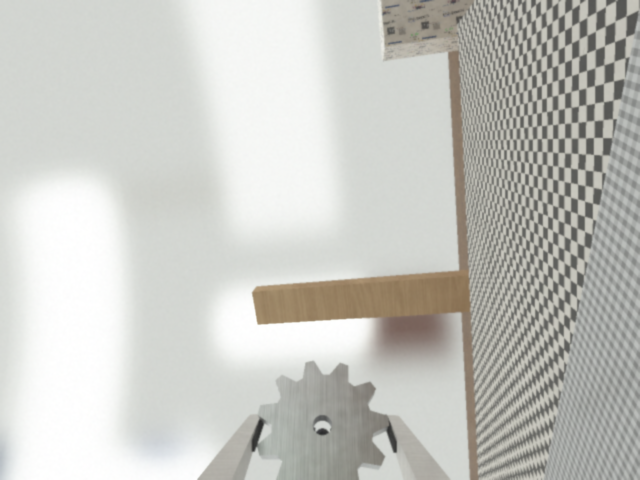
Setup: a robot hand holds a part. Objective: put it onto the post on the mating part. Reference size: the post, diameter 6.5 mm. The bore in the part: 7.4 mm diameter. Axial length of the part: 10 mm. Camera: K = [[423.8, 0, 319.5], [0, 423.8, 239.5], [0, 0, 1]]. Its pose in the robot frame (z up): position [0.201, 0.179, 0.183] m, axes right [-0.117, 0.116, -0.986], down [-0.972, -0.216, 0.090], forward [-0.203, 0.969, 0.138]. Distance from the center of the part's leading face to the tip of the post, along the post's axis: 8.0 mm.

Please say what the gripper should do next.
It's lined up and straight, so guide it straight on.

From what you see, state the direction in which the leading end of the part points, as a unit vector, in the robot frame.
[-0.73, 0.66, 0.16]

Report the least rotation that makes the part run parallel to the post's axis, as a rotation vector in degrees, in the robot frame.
[0, 0, 0]

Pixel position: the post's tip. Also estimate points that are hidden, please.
(322, 435)

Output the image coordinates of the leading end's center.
(322, 430)

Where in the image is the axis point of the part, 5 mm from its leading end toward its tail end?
(322, 427)

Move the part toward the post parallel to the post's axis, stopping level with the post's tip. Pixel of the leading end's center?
(322, 434)

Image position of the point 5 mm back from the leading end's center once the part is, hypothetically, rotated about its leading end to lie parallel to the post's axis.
(322, 427)
